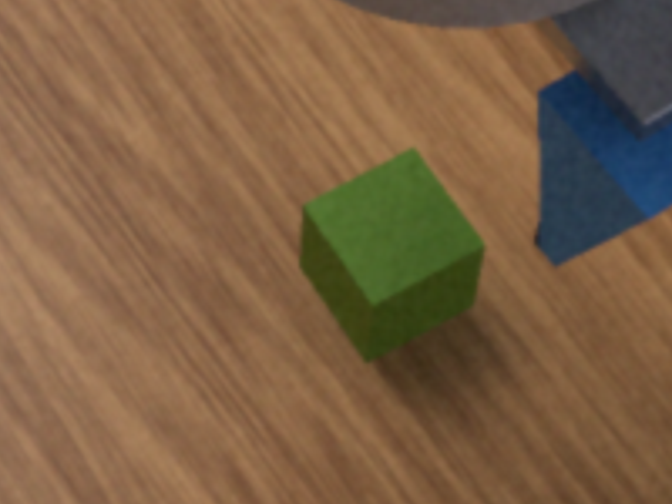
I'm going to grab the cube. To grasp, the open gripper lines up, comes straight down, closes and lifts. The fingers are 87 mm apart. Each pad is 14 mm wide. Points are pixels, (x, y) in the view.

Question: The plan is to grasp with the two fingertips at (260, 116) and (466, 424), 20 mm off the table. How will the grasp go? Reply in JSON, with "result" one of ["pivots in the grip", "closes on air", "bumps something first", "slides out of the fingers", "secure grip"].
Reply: {"result": "secure grip"}
